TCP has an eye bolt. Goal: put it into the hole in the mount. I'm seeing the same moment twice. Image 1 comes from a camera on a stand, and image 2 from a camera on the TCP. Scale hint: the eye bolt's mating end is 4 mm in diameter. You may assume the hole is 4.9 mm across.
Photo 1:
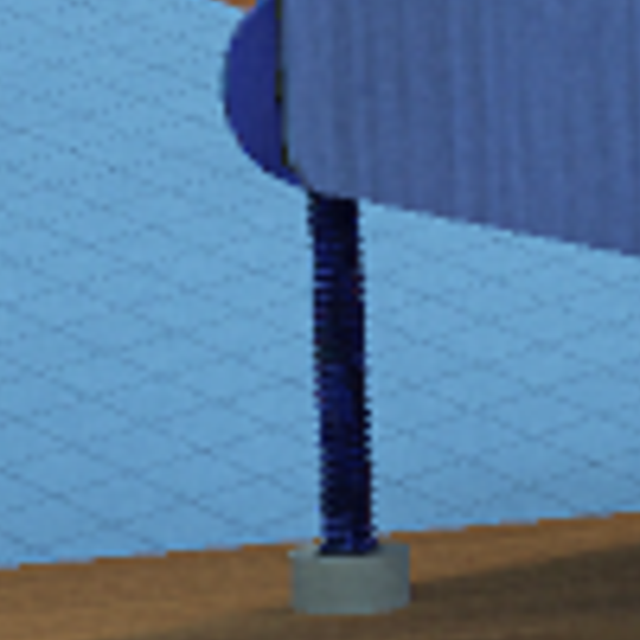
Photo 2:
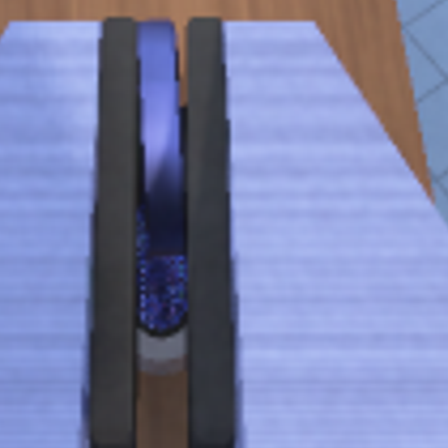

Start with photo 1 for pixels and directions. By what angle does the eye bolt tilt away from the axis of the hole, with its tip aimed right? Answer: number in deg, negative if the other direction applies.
0
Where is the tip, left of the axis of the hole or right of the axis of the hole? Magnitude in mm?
0 mm
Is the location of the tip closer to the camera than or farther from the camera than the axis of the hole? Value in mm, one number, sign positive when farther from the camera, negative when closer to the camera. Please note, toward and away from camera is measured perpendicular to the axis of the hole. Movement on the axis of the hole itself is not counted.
0
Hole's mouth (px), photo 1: [349, 550]
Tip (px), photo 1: [348, 548]
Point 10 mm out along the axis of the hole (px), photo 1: [343, 405]
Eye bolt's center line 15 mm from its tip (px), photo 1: [339, 329]
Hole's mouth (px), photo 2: [161, 307]
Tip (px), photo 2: [161, 306]
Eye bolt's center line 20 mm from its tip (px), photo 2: [161, 208]
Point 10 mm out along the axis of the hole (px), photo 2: [161, 262]
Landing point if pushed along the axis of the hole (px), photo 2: [161, 306]
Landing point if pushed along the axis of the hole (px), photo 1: [348, 550]
